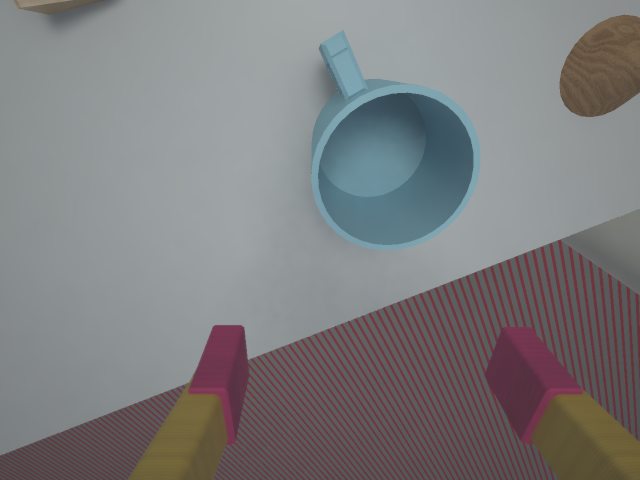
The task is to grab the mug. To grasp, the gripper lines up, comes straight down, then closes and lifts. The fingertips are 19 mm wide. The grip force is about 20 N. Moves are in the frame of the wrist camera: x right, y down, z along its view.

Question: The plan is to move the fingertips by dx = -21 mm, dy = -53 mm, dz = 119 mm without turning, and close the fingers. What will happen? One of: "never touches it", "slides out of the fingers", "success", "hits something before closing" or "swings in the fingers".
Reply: hits something before closing

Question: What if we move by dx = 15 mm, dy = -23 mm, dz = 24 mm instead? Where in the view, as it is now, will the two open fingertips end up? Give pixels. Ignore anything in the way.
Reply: [300, 268] and [496, 270]

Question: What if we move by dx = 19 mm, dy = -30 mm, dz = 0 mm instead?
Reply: [308, 251] and [551, 254]

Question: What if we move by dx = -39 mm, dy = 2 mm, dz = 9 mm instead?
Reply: [134, 348] and [361, 349]

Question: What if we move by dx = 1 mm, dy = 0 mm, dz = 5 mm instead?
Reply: [253, 346] and [487, 347]

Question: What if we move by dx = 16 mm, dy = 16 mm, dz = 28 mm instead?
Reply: [305, 367] and [495, 368]

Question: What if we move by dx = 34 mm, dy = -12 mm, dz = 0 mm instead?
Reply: [360, 310] and [602, 312]

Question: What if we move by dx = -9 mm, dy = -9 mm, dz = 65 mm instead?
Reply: [258, 288] and [407, 290]
